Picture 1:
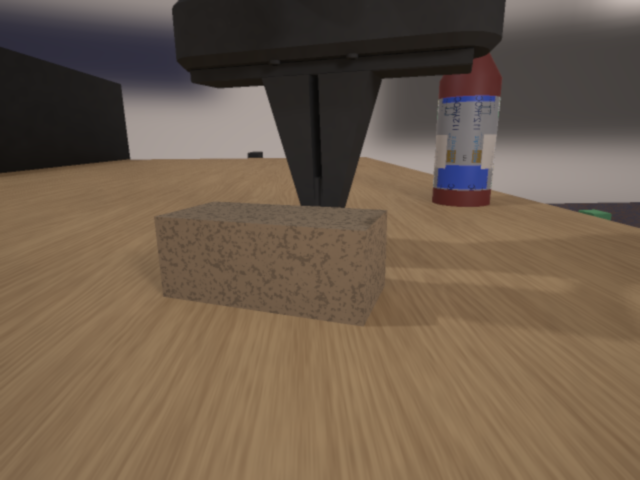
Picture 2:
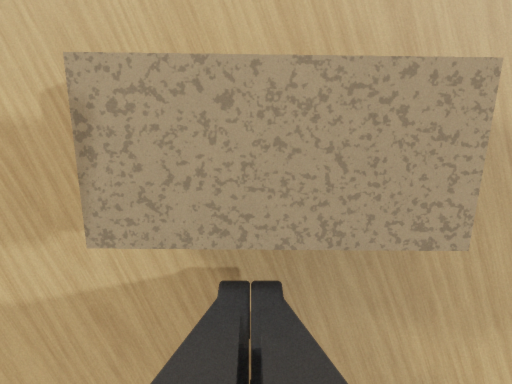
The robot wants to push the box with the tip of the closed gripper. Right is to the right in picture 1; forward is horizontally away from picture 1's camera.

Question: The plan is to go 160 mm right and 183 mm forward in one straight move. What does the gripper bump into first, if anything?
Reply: The bottle
